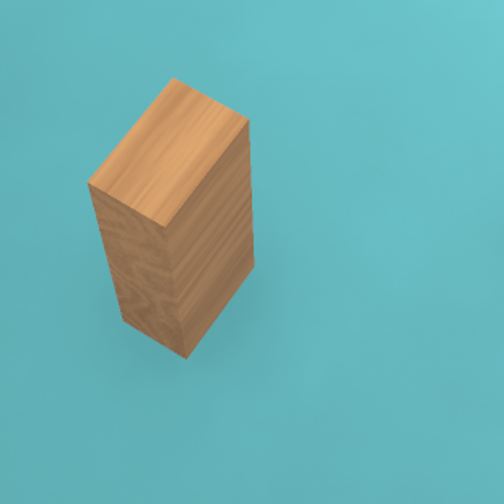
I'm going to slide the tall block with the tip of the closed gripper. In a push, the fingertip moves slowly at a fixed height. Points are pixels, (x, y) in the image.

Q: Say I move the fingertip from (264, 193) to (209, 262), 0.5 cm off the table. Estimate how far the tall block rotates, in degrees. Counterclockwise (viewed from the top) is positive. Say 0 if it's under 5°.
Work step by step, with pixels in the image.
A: In the image, it goes mostly down.
The center of mass is at (180, 229). Projected to the push's height, it's at (188, 288).
The push's line passes through the center of mass.
Pushing down, through the center of mass, slides it with almost no turn.
Answer: 0
